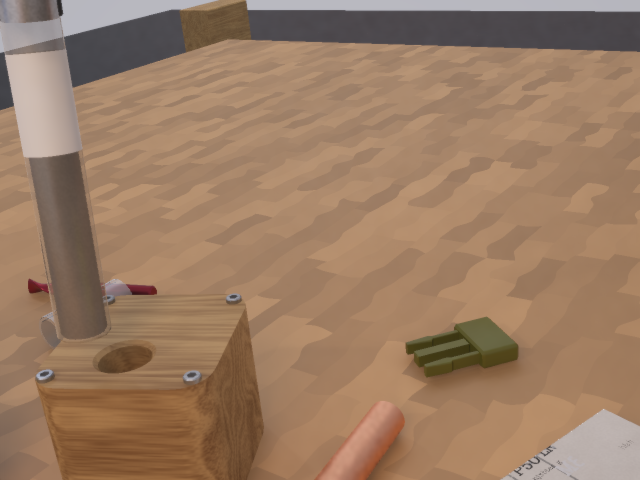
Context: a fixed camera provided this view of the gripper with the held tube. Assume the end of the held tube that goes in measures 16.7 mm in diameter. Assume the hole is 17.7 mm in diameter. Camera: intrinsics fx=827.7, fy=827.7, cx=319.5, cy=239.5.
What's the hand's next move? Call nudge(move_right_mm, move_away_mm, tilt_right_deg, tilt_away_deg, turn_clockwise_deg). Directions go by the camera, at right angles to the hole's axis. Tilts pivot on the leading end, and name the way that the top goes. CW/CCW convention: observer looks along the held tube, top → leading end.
nudge(10.3, 2.9, -3, -7, 0)
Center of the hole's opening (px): (124, 356)
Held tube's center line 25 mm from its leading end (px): (71, 258)
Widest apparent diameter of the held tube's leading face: 50 px
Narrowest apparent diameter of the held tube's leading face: 16 px
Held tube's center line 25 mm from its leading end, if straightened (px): (67, 262)
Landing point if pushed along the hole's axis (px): (93, 368)
